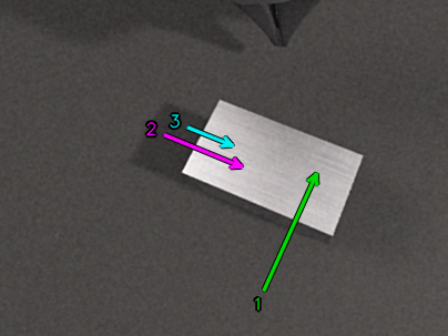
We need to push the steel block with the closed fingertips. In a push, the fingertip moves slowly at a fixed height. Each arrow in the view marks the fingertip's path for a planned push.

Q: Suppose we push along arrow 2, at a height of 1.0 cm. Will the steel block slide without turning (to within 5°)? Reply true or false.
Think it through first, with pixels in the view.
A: The push goes from (165, 135) to (240, 166).
In the view, it goes mostly right.
The center of mass is at (277, 176). Projected to the push's height, it's at (279, 182).
The push's line passes through the center of mass.
Pushing right, through the center of mass, slides it with almost no turn.
Answer: true
